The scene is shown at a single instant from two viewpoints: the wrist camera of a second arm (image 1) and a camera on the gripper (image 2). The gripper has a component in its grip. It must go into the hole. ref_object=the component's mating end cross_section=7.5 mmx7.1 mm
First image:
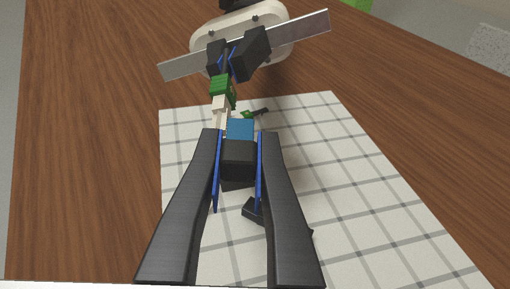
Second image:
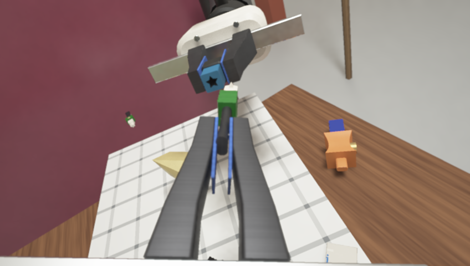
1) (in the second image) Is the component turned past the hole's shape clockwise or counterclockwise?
clockwise
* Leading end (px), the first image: (218, 132)
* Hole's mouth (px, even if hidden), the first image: (240, 127)
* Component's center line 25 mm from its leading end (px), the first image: (223, 96)
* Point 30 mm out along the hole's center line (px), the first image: (243, 83)
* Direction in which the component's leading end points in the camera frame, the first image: [-0.01, 0.79, -0.62]
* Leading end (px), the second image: (231, 87)
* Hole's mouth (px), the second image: (212, 81)
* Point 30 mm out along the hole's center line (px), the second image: (204, 103)
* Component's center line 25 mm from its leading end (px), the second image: (228, 106)
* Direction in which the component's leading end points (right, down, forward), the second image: [0.05, -0.53, 0.84]
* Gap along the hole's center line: 1.7 mm
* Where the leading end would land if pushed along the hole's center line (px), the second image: (231, 86)
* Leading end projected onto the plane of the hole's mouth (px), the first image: (218, 135)

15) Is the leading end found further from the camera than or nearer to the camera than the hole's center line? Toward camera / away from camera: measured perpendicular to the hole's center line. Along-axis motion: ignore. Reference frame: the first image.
Further

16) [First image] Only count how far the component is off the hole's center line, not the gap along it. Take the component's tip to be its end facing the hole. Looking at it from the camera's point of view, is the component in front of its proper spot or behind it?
behind
